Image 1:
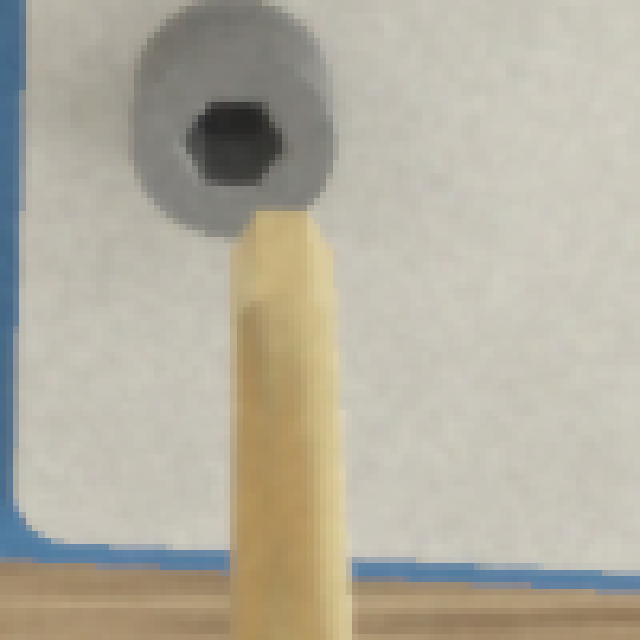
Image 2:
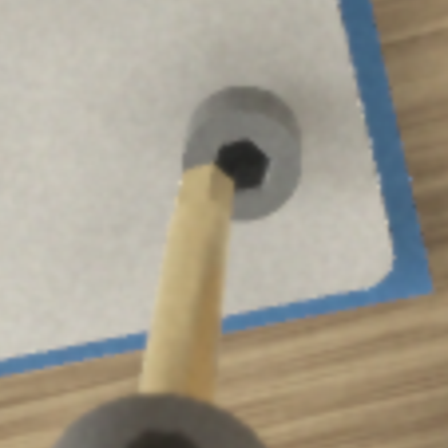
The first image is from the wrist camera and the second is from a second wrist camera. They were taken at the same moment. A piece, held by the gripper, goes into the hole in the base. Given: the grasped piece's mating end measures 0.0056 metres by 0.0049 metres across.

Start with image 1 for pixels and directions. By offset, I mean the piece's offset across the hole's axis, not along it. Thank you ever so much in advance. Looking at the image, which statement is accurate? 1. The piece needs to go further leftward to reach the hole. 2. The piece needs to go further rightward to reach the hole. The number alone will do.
1
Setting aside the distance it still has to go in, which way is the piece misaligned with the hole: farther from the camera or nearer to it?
Farther
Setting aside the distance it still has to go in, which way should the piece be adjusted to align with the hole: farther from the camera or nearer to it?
Nearer
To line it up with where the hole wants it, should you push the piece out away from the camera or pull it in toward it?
Pull in
